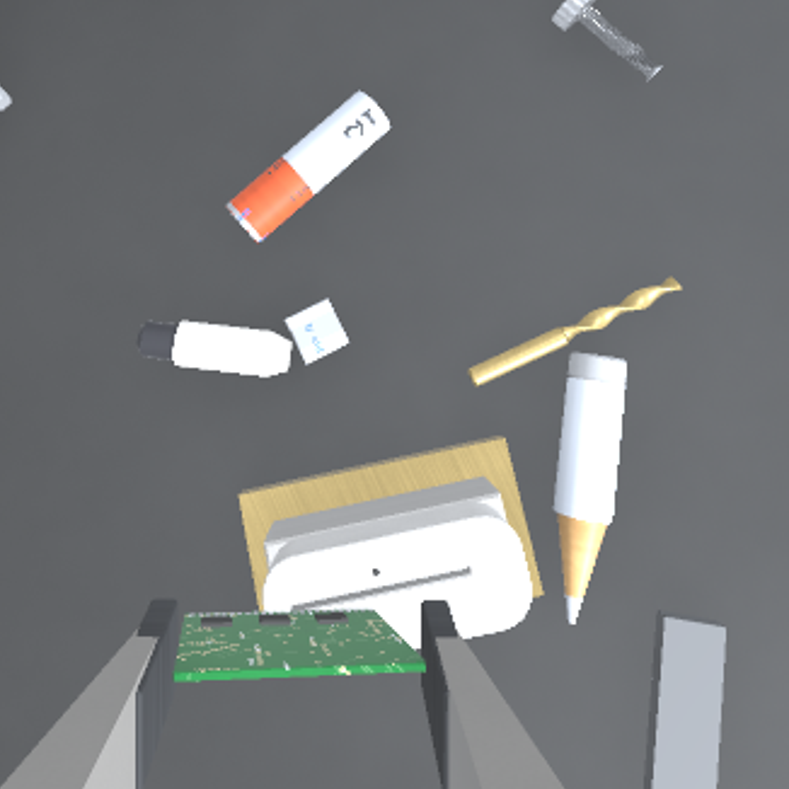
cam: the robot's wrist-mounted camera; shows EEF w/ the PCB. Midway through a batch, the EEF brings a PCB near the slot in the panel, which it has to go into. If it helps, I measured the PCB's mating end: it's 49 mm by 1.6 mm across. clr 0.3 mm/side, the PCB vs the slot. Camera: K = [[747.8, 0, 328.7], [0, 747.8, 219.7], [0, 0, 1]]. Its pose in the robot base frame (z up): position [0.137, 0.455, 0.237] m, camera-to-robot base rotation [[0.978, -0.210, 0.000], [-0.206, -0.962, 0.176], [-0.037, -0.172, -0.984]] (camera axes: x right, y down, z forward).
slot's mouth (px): [379, 589]
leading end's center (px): [280, 614]
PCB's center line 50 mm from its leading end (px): [300, 665]
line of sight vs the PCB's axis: 11.6°
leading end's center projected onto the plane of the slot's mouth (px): [282, 606]
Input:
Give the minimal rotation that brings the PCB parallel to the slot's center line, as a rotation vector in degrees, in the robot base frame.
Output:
[5, -12, 0]
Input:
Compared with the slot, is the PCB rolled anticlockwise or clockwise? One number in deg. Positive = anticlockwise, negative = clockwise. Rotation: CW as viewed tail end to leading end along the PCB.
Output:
-12.3
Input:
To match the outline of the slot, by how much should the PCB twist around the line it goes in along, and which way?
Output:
Anticlockwise, 12.3°.
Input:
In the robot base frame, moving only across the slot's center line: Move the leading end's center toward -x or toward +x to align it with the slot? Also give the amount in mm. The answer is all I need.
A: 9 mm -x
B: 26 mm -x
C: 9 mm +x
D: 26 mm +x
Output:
D
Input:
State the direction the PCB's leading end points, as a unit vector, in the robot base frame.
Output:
[-0.20, -0.09, -0.98]
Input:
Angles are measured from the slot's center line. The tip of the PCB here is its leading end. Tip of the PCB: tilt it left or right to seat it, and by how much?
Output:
Right by 9.4°
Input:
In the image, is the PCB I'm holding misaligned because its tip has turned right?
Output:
No
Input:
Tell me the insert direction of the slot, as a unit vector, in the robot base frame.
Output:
[0.00, 0.00, -1.00]
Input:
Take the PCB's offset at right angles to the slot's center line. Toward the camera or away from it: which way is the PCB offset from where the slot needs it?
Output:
Away
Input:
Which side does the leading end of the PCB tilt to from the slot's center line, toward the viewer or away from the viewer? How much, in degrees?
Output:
away, 8.4°
